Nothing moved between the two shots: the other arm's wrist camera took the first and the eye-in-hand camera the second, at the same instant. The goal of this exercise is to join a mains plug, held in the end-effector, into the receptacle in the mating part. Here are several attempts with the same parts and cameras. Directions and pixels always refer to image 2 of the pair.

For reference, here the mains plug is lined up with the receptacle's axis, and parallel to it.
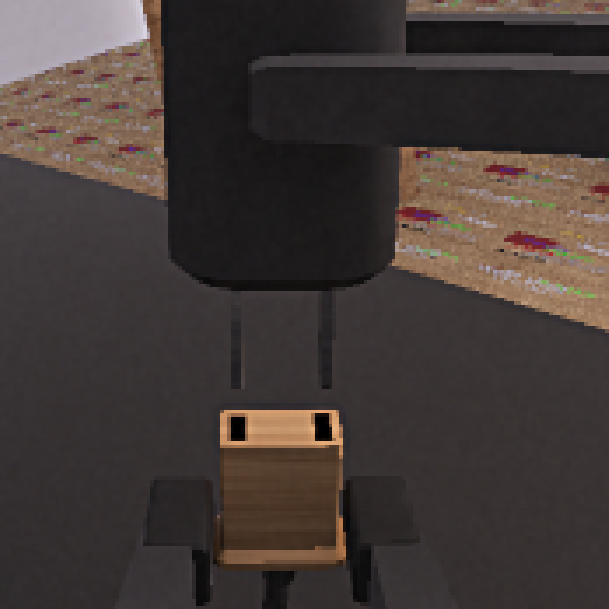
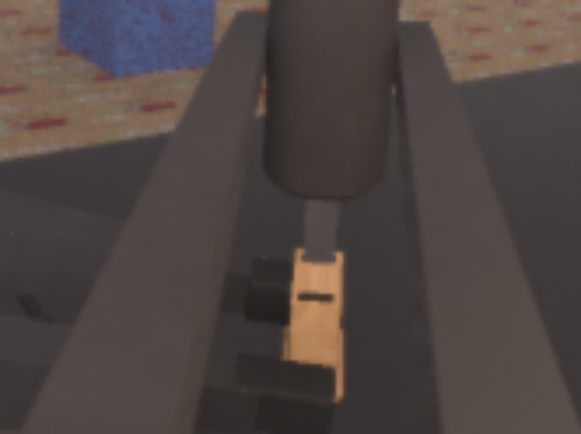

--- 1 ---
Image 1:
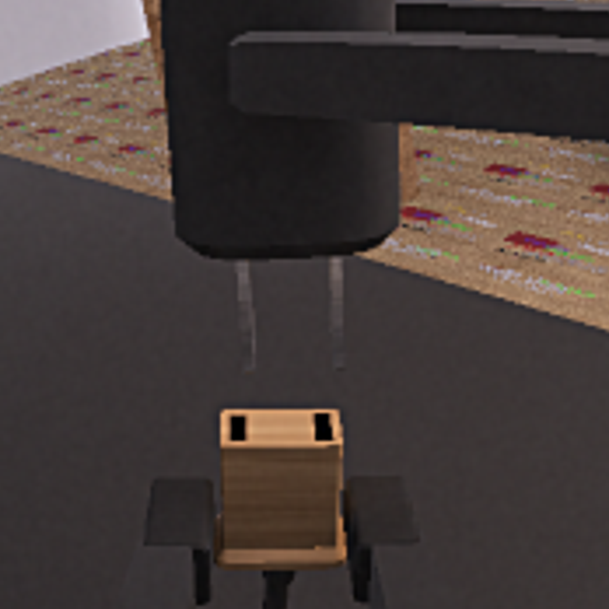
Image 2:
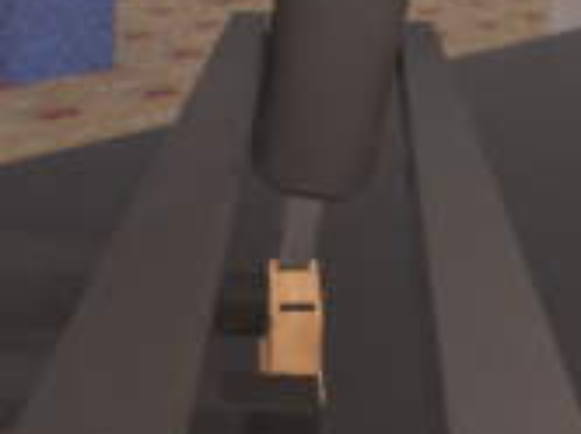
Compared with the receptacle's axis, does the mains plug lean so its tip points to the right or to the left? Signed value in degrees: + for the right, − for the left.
-7
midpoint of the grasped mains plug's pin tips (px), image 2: [292, 247]
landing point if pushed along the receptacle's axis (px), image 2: [290, 292]
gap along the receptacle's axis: 11 mm

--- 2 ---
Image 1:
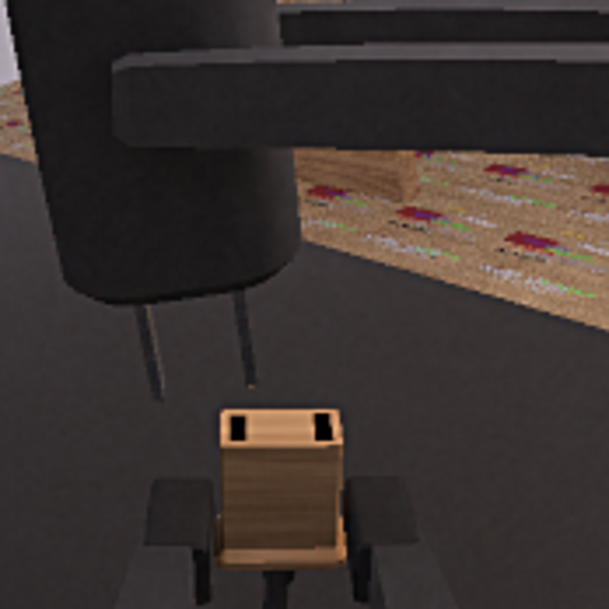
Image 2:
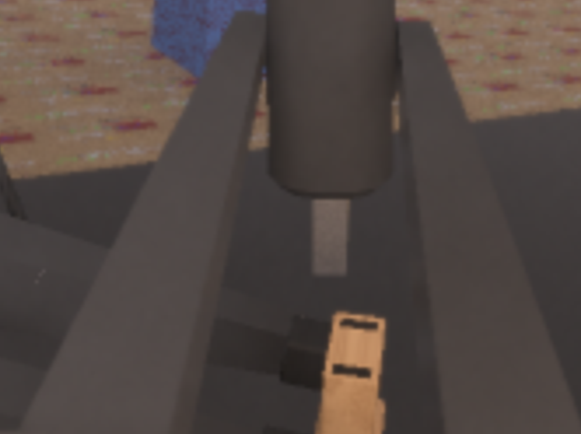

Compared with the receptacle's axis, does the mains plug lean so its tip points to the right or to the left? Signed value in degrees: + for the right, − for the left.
3
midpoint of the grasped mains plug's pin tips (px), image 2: [331, 257]
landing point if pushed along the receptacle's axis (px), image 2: [328, 305]
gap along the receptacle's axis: 12 mm

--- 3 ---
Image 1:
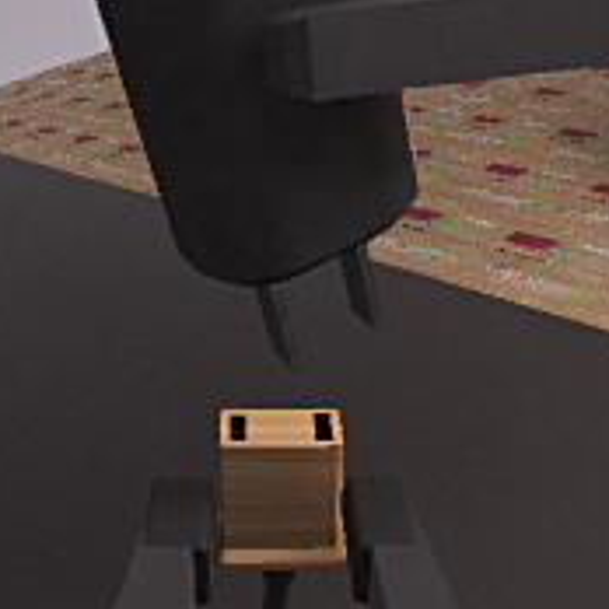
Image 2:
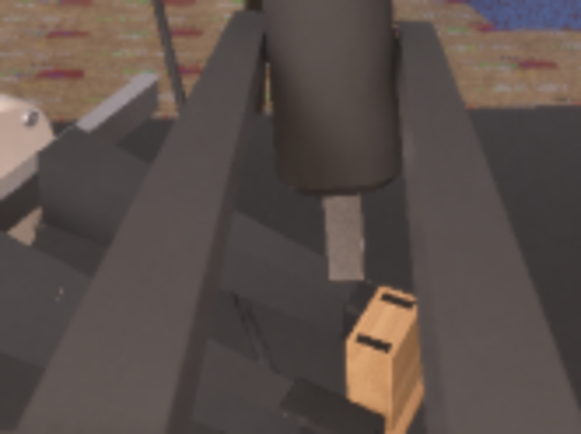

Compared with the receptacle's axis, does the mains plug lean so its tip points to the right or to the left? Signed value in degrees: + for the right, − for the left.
3
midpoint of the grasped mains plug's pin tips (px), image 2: [347, 265]
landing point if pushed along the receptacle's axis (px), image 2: [349, 334]
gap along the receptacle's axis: 17 mm
